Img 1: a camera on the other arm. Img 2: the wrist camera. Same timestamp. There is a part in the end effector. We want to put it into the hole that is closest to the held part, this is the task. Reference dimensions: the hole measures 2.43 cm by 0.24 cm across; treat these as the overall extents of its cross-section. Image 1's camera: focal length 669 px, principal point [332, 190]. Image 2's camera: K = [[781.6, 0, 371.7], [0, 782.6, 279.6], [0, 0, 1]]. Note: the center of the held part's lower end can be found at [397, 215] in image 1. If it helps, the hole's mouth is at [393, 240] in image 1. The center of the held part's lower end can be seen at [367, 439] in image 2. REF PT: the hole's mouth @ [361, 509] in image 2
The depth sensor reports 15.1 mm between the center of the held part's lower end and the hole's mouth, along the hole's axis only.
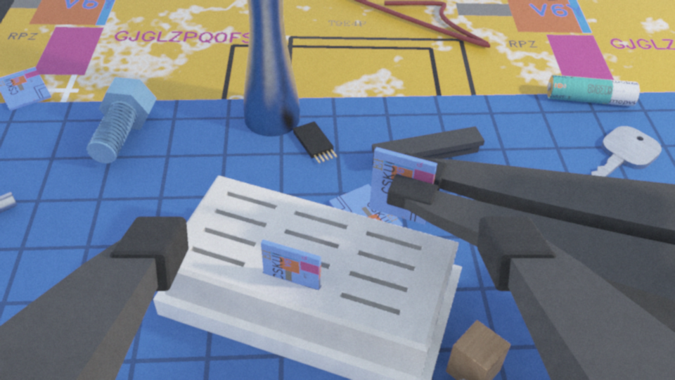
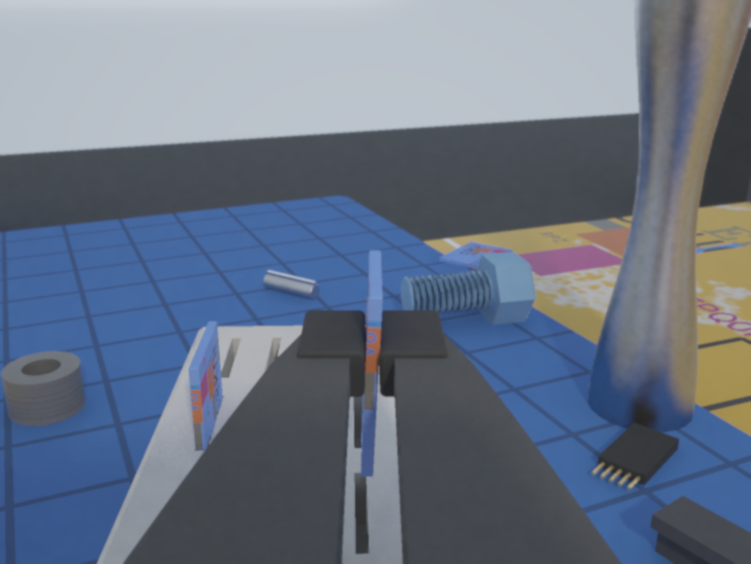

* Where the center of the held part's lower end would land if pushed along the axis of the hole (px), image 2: [367, 508]
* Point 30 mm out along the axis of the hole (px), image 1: [400, 192]
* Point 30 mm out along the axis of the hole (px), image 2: [360, 364]
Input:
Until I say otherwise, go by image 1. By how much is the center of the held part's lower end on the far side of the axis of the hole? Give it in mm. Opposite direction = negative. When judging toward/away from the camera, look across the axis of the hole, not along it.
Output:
+1.1
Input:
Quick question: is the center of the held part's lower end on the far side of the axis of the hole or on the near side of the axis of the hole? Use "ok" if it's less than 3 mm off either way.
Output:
ok
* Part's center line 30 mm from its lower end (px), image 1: [405, 160]
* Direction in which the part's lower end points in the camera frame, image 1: [-0.03, 0.72, 0.70]
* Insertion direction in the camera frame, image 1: [-0.02, 0.68, 0.73]
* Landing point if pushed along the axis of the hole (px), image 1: [394, 238]
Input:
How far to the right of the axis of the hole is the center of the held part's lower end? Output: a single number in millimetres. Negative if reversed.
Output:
+0.1
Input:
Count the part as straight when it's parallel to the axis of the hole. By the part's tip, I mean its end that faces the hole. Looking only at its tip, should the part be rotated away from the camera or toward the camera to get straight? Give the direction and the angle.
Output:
Away from the camera, 3°
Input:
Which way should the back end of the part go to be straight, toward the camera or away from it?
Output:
Toward the camera, by 3°.
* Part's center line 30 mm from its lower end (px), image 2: [374, 283]
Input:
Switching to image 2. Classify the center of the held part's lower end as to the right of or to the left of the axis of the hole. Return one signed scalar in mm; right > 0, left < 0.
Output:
+1.1
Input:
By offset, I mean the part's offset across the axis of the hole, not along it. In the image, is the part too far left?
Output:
No
